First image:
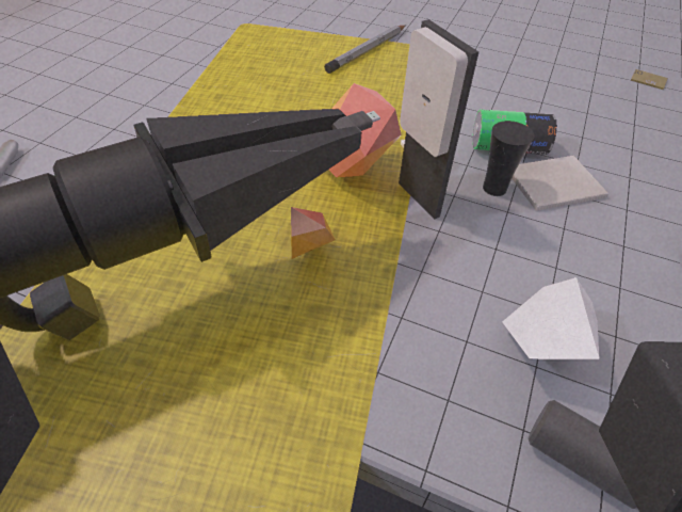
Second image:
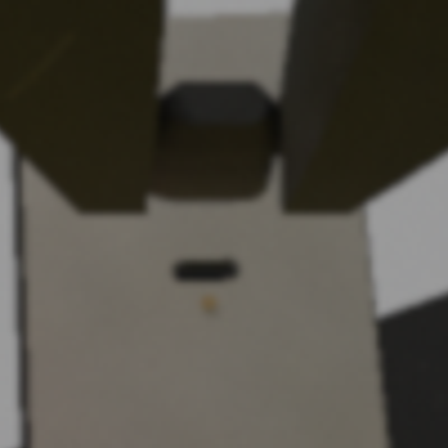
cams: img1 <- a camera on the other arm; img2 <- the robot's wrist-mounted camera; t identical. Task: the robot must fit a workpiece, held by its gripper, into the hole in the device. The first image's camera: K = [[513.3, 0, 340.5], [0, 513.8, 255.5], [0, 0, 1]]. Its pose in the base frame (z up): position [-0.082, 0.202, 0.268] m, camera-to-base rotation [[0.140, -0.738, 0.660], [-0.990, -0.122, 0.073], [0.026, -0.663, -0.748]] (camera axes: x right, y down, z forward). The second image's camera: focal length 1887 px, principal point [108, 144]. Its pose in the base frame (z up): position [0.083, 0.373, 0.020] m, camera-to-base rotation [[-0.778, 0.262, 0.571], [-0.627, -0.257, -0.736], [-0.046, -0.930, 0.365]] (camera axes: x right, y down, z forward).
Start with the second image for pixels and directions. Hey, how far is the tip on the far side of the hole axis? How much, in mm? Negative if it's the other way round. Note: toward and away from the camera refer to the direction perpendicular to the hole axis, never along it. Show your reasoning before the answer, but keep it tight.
The second image: tip at [203, 194], hole at [206, 270]
The first image: tip at [376, 115], hole at [426, 98]
Let g be the gap along the axis, d the offset away from the second image's camera, and s the offset to the right in the second image
s ≈ -1.6 mm
In the second image it looks 8.1 mm out along the axis: 0.31 g + 0.95 d + 0.01 s = 8.1
In the first image it looks 31.0 mm out along the axis: 0.82 g - 0.45 d - 0.37 s = 31.0
Solving: g = 35.4 mm, d = -3.0 mm
Answer: -3.0
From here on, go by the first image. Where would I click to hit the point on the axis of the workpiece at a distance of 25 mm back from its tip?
[341, 128]
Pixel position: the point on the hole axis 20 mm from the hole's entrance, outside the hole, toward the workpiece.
[400, 106]
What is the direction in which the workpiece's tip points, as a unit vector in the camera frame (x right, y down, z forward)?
[0.86, -0.39, 0.32]
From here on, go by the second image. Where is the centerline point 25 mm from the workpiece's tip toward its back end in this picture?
[215, 116]
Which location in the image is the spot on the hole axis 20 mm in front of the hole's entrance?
[214, 218]
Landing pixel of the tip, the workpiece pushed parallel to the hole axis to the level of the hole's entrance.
[190, 291]
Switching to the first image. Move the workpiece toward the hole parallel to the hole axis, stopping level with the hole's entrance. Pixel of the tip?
[423, 100]
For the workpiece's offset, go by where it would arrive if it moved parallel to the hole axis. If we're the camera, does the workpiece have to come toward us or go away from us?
toward us
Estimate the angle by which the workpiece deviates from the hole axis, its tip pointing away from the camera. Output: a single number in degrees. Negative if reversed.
-2
